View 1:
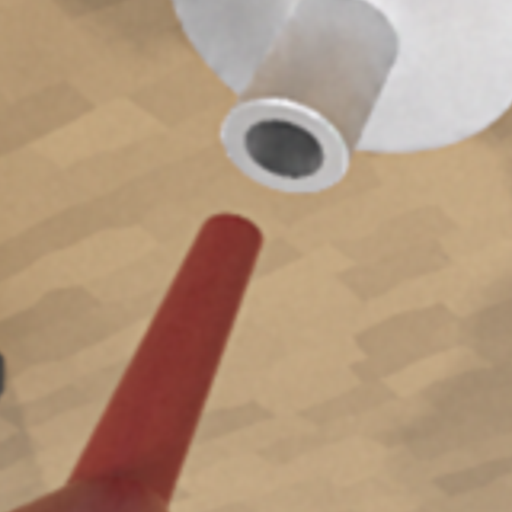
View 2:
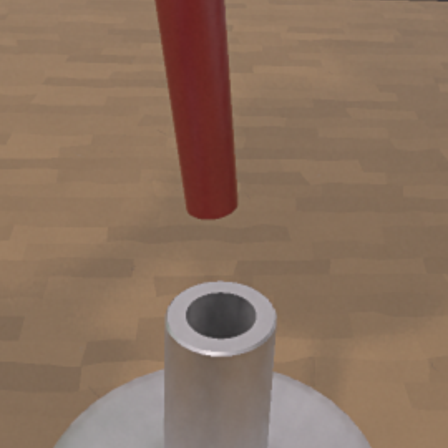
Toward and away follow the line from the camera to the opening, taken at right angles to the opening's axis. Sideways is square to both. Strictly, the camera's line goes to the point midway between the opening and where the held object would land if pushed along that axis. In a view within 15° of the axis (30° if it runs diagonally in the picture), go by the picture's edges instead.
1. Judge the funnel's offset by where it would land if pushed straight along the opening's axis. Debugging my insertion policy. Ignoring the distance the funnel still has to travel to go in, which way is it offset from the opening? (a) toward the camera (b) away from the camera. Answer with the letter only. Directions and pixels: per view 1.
a

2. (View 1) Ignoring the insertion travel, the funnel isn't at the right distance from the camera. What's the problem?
It's too close to the camera.

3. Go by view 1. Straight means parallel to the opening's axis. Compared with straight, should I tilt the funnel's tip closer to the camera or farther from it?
Closer to the camera.

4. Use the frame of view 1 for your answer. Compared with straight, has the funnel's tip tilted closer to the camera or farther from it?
Farther from the camera.

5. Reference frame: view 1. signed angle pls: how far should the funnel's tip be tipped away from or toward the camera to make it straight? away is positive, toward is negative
-6°

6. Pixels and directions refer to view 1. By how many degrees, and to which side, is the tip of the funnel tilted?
3° to the left

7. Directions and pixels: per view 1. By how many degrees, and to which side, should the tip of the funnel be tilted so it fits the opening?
3° to the right

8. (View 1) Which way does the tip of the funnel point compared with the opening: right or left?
Left
